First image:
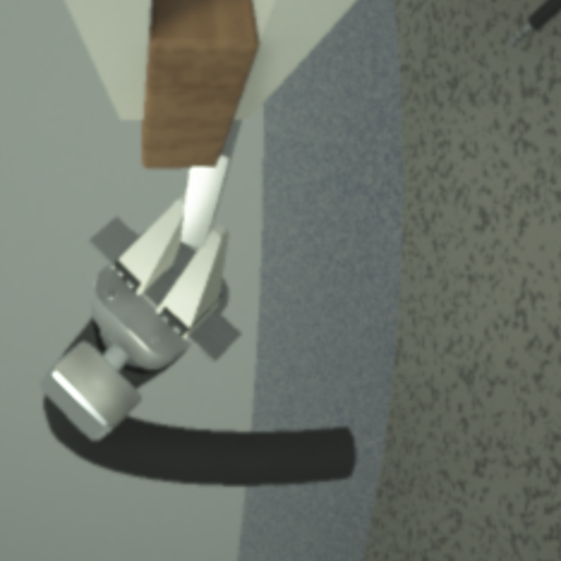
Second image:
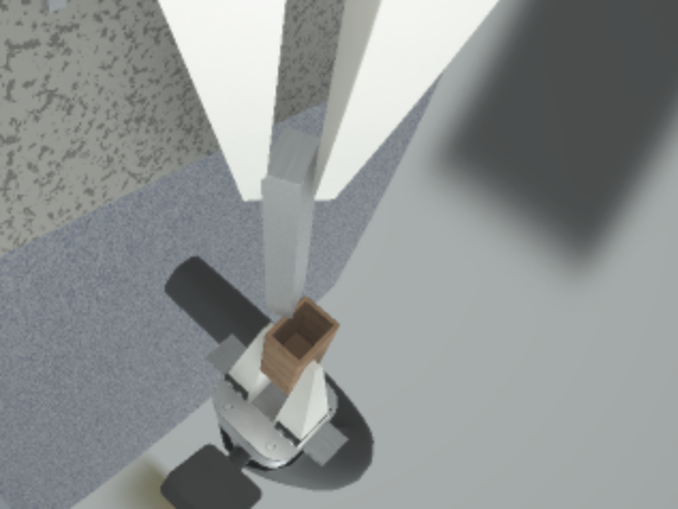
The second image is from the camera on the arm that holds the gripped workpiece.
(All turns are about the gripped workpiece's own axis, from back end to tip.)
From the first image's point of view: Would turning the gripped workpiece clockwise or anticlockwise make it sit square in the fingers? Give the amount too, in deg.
clockwise, 24 degrees
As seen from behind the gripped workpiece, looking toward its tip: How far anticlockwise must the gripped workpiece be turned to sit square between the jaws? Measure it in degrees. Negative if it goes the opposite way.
+24
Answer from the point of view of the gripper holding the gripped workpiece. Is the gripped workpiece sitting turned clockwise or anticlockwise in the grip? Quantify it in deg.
clockwise, 24 degrees
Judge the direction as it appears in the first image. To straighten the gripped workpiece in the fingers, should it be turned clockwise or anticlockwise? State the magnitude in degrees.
clockwise, 24 degrees
